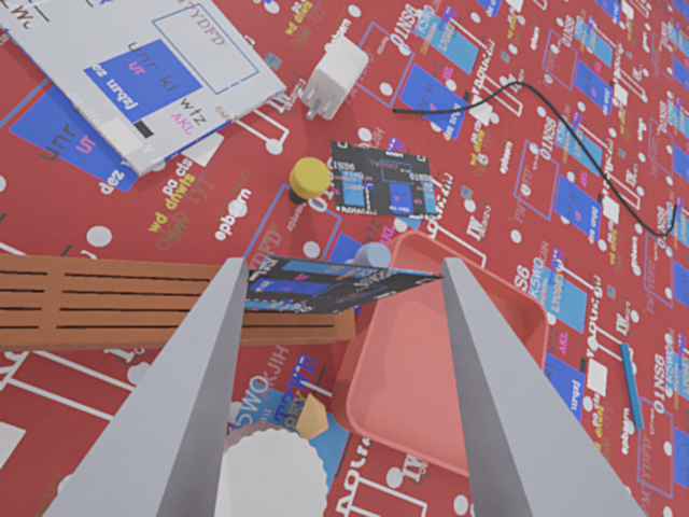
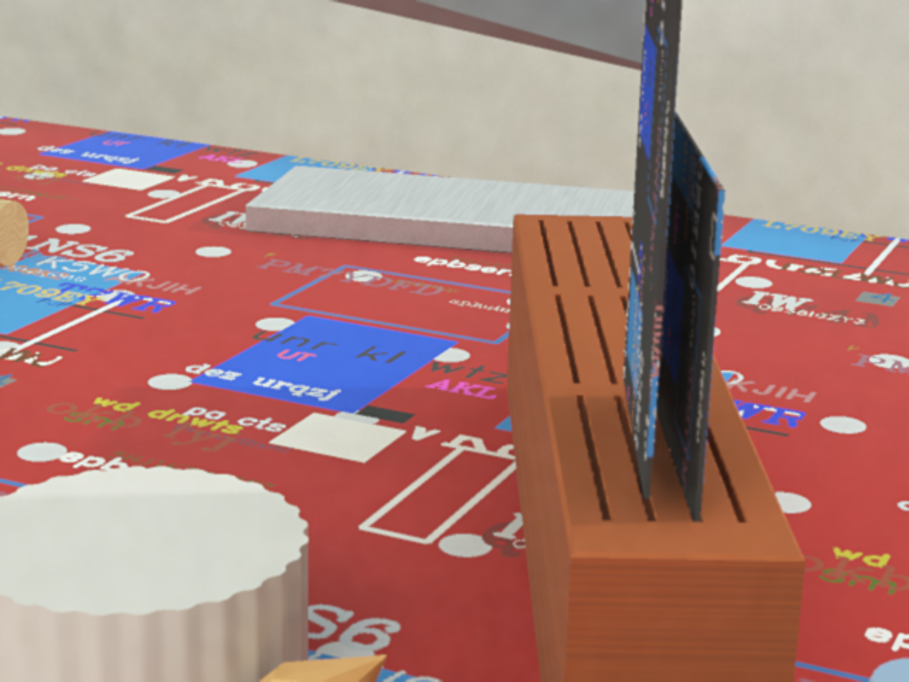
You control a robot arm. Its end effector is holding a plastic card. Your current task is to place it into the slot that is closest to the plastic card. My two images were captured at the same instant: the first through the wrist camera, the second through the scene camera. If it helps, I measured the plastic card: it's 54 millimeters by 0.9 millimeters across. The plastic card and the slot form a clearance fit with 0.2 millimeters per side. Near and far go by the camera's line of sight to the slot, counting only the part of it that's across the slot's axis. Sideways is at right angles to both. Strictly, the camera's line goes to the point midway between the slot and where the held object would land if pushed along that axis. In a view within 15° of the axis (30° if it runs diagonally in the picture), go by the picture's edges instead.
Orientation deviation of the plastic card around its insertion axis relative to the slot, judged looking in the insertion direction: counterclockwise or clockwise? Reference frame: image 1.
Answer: clockwise
